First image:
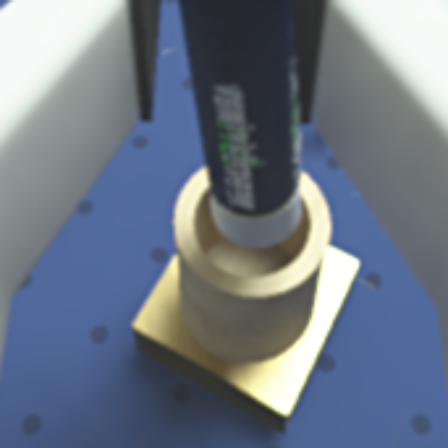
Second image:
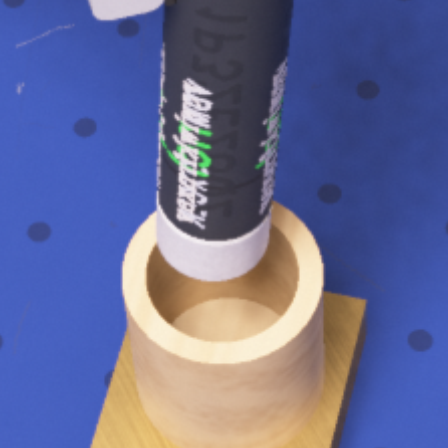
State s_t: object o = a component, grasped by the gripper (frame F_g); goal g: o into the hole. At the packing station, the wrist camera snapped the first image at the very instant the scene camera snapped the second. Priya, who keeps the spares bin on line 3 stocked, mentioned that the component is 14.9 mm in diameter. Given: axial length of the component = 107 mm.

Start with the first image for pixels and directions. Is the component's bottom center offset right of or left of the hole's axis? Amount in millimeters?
right, 0.7 mm
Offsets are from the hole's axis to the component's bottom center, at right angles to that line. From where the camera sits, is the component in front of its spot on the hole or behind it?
in front
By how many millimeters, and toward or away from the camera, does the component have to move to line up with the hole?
1.8 mm away from the camera.
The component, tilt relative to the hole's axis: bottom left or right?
right
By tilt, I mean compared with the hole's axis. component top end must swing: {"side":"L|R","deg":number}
{"side":"R","deg":5}
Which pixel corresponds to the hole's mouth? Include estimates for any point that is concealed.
(252, 220)
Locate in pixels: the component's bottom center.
(257, 209)
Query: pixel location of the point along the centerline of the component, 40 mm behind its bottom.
(242, 61)
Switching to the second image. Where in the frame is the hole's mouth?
(222, 274)
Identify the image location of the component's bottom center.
(211, 236)
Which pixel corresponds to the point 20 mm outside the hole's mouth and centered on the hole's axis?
(215, 195)
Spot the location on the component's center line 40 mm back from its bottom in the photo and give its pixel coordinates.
(224, 59)
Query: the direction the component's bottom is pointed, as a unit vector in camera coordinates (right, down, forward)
[0.02, 0.60, 0.80]
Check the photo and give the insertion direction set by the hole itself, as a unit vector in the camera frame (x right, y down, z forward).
[0.10, 0.59, 0.80]
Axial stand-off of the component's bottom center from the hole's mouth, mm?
7.3 mm
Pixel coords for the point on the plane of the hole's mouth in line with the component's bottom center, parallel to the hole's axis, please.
(214, 264)
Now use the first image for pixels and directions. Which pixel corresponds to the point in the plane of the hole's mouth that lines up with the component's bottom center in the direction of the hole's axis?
(255, 230)
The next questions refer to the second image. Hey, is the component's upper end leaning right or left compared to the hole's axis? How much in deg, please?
right, 5°
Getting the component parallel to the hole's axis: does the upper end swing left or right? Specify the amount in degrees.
left, 5°
